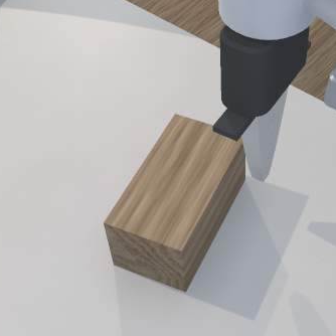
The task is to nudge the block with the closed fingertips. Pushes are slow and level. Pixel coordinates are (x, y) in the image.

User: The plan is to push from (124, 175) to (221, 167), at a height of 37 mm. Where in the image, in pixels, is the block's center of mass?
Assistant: (180, 199)

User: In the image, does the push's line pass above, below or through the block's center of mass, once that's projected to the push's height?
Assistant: Above it

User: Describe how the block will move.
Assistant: It slides, and turns clockwise by about 40° (seen from above).
